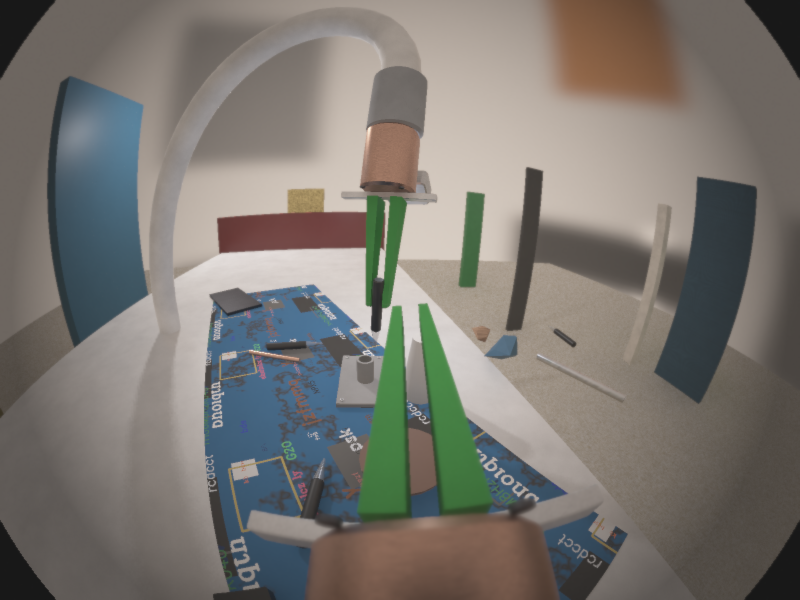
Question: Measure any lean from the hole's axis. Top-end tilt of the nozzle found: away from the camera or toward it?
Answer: The top end is tilted 11° toward the camera.
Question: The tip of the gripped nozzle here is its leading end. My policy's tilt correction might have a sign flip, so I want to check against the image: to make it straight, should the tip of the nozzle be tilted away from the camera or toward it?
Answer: The tip should be tilted toward the camera.
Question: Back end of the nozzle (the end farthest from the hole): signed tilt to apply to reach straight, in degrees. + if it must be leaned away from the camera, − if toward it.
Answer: 11°
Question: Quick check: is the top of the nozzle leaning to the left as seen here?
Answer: No.
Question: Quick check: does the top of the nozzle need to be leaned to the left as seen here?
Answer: Yes.
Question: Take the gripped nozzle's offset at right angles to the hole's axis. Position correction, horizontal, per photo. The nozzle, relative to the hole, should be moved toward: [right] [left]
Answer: Left
